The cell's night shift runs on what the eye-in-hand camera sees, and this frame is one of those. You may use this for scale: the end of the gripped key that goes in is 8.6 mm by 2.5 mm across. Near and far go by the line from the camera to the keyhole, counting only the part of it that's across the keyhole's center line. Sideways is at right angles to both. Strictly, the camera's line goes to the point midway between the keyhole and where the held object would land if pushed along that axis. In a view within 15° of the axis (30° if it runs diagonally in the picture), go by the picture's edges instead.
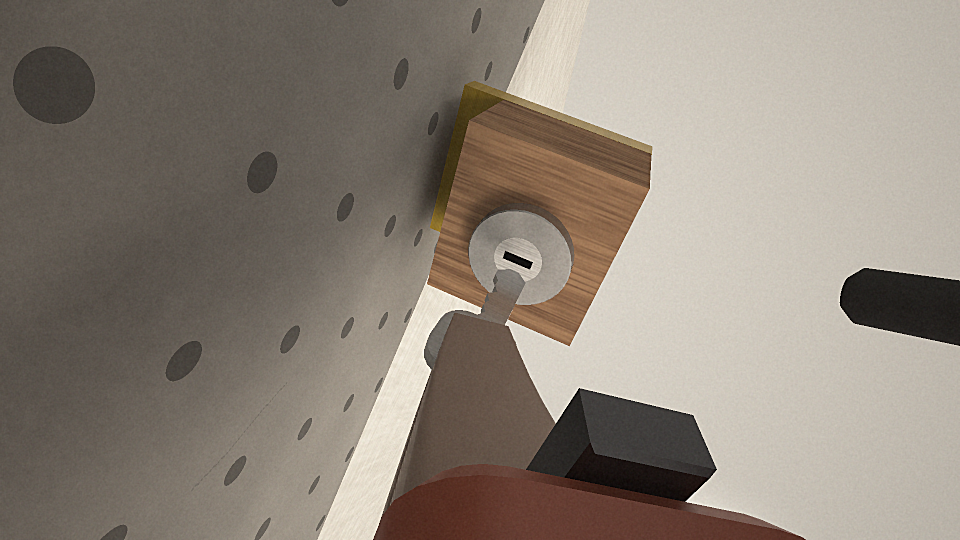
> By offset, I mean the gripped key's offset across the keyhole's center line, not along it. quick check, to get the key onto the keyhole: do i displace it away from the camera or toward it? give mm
toward the camera, 1 mm
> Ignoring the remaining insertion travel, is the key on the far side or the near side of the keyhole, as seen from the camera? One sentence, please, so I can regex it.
It is on the far side.
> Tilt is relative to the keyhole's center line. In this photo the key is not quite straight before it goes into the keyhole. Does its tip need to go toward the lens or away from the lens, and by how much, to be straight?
Away from the lens, 3°
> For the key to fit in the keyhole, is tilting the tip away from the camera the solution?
Yes
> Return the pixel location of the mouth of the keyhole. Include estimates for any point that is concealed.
(517, 260)
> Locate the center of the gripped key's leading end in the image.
(513, 274)
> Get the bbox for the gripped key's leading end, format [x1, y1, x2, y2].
[507, 268, 518, 279]
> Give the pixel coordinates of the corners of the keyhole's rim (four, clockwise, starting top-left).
(505, 250), (533, 262), (530, 269), (502, 258)
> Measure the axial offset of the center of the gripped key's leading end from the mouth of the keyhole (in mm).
7 mm
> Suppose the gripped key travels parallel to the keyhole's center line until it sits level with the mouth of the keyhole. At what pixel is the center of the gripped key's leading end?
(518, 263)
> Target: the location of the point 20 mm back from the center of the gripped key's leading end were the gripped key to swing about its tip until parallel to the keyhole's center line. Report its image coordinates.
(492, 311)
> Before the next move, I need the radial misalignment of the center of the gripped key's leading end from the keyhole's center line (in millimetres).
1 mm
